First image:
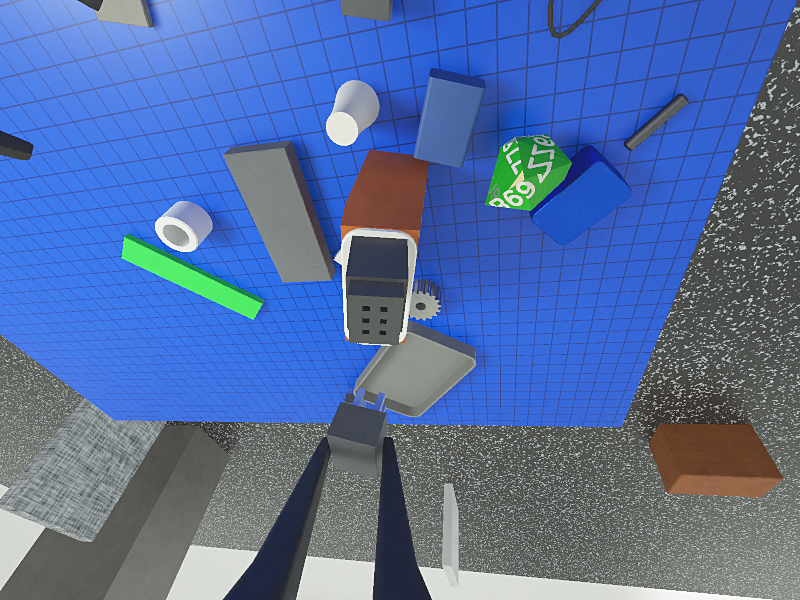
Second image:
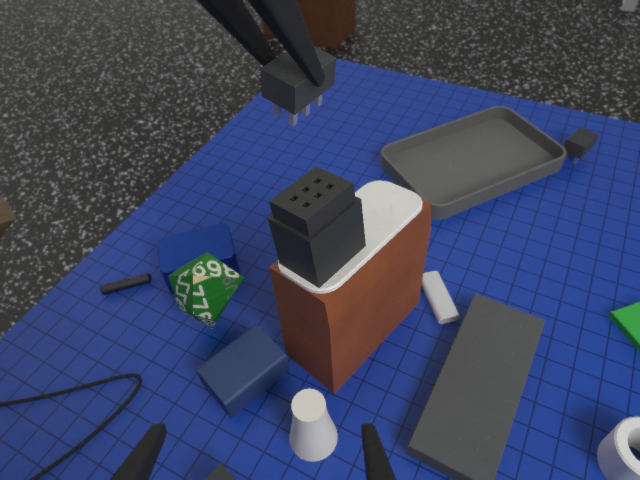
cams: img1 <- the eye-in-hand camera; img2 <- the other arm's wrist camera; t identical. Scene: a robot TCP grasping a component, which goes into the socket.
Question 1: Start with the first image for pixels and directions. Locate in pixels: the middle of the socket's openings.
(374, 321)

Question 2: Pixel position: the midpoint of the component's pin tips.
(373, 404)

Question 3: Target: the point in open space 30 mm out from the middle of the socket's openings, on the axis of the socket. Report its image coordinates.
(371, 375)

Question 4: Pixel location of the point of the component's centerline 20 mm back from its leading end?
(355, 452)

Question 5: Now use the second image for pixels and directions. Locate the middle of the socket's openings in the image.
(311, 191)

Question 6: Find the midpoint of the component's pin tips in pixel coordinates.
(298, 109)

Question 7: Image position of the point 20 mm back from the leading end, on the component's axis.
(298, 67)

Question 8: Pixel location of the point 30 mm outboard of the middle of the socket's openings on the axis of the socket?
(301, 136)

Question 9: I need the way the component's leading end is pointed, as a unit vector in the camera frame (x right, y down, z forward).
[-0.05, 0.59, 0.81]

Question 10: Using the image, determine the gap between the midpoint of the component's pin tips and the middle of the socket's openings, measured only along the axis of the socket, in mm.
41.6 mm

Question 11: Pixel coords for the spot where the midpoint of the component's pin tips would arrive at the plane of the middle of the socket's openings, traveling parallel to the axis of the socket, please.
(312, 188)

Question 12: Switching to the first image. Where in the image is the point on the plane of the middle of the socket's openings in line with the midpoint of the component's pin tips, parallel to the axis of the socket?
(377, 324)

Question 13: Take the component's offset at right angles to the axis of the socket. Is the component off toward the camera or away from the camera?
away from the camera

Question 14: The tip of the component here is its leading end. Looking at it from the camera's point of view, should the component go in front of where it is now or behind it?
front

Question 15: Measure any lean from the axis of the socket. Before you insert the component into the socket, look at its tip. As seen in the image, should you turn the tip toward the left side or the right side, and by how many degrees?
The left side, 15 degrees

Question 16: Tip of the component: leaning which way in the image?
Right

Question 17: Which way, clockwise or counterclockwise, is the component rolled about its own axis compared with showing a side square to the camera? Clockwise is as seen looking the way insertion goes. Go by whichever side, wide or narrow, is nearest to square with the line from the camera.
Counterclockwise

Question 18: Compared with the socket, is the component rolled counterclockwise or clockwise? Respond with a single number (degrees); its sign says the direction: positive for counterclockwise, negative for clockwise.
4

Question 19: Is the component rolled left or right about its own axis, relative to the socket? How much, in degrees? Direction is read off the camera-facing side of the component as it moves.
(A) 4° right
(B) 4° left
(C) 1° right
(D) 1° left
B
